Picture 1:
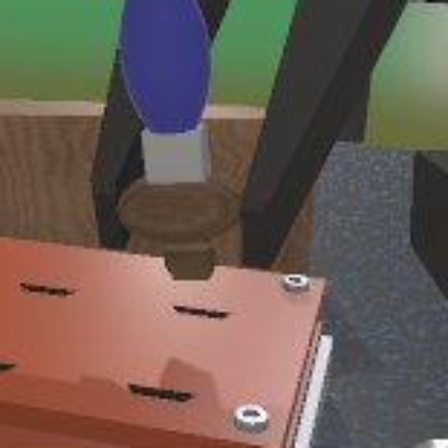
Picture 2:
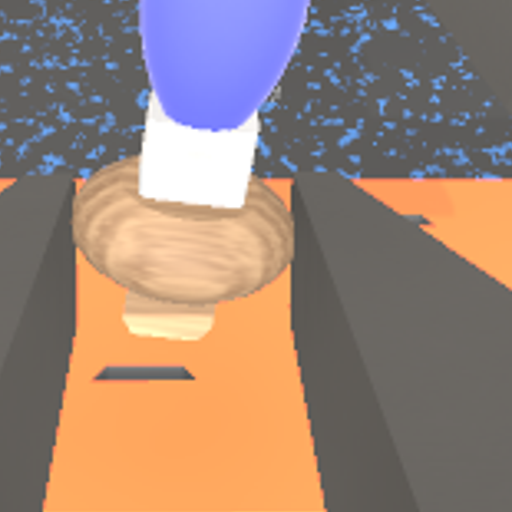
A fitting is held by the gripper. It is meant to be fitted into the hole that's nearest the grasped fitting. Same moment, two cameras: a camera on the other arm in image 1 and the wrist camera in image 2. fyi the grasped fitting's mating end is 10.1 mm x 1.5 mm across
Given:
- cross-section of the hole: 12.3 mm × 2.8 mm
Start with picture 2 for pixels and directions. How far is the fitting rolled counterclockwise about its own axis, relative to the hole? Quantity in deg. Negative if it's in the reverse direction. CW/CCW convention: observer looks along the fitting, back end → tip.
0
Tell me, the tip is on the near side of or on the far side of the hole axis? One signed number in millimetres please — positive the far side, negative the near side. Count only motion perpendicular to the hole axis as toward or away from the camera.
-1
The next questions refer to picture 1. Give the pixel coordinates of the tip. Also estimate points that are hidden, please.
[190, 279]
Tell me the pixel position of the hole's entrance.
[200, 312]
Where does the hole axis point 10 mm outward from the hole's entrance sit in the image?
[202, 264]
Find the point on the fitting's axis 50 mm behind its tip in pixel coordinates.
[161, 19]
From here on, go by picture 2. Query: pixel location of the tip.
[164, 334]
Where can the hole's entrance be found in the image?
[144, 372]
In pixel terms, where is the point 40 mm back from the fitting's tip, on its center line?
[219, 25]
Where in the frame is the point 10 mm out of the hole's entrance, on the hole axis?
[143, 304]
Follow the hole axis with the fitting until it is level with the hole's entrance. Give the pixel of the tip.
[164, 376]
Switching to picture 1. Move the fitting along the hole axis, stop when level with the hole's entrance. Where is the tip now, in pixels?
[189, 309]
